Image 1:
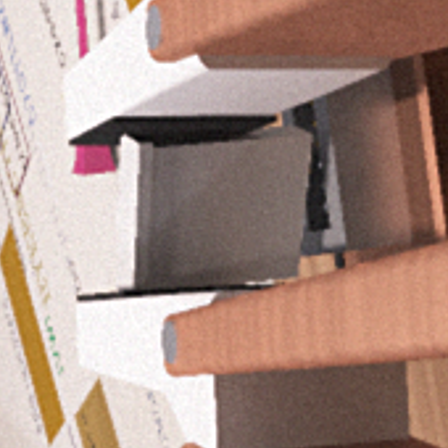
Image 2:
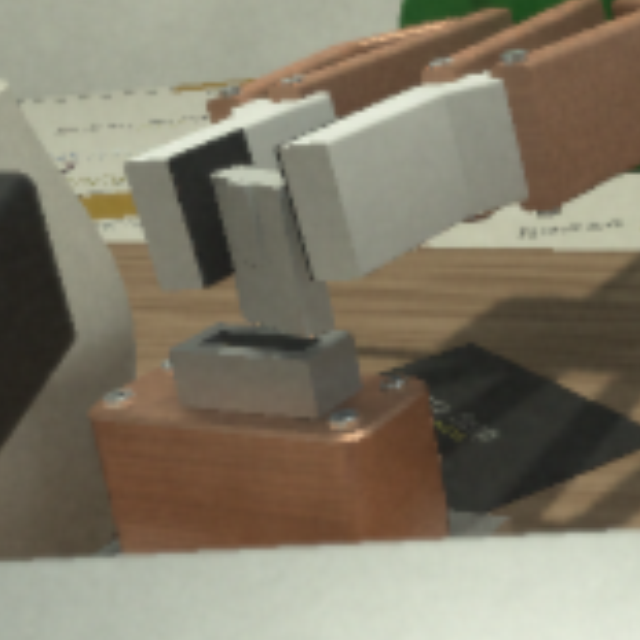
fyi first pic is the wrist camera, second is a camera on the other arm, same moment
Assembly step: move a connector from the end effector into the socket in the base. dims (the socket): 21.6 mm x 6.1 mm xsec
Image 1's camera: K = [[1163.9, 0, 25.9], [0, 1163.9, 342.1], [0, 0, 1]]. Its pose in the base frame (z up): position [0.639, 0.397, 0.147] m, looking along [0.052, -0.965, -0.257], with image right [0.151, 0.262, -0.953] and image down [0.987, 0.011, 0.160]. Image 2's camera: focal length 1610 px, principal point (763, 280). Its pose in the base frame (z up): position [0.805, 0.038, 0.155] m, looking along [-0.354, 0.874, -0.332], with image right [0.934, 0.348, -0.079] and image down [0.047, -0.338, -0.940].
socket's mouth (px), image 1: (309, 155)
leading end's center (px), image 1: (296, 202)
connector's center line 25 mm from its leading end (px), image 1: (134, 218)
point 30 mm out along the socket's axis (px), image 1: (114, 181)
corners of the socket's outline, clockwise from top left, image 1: (288, 84), (309, 76), (330, 228), (309, 232)
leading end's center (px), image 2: (288, 325)
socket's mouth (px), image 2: (260, 340)
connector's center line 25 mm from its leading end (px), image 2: (259, 182)
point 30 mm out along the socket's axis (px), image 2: (227, 172)
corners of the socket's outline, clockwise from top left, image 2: (197, 343), (220, 330), (324, 338), (302, 351)
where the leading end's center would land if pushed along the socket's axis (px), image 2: (292, 342)
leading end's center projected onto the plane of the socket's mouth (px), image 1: (316, 199)

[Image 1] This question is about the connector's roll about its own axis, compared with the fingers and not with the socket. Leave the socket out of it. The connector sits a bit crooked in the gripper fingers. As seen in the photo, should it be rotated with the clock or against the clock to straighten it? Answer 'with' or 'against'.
against

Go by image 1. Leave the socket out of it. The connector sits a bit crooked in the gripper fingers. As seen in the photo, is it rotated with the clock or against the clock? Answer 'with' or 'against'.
with

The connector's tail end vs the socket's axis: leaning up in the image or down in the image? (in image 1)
up

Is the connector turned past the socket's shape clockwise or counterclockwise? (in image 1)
clockwise

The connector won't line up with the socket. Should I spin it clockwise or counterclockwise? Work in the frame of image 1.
Spin it 23° counterclockwise.
